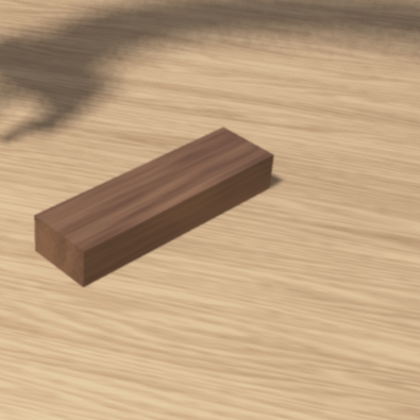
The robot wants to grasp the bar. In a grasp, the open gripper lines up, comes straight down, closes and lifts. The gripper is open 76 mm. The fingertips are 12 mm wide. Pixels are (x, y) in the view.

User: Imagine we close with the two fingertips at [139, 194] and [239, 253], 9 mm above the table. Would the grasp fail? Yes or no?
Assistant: Yes
